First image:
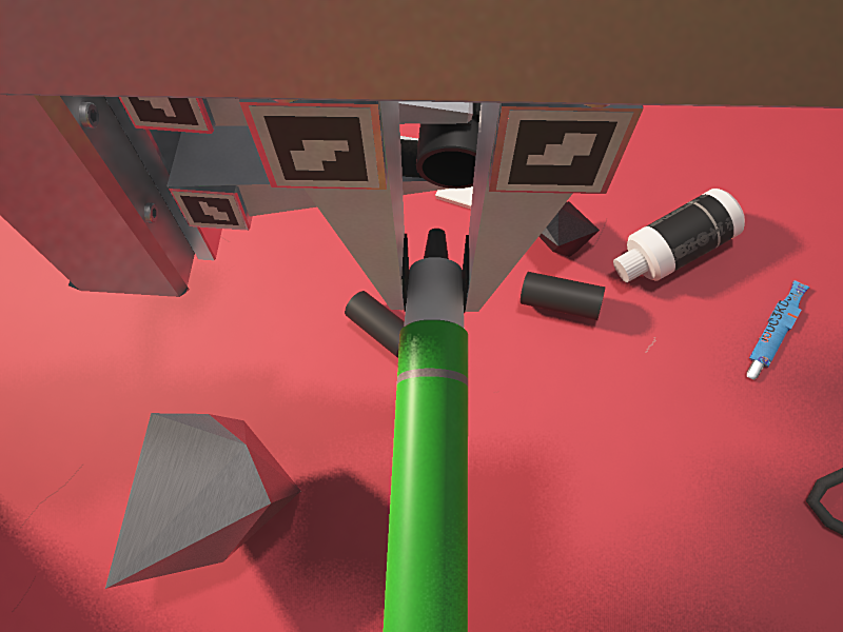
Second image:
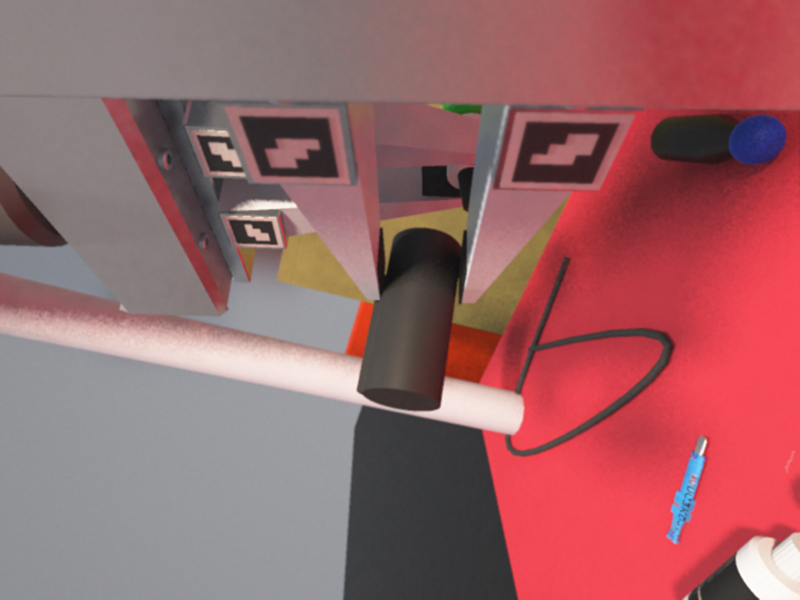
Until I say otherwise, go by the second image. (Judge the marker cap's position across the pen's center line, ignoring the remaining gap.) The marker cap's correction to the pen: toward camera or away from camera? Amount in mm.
Toward camera, 2 mm.
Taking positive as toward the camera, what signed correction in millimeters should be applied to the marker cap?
+2 mm
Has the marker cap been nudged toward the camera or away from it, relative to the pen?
Away from it
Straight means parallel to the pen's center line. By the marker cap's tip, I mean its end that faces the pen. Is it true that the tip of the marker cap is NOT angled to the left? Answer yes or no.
yes
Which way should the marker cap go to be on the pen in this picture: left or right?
right
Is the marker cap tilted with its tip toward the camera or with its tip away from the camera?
It's tilted 2° with its tip toward the camera.
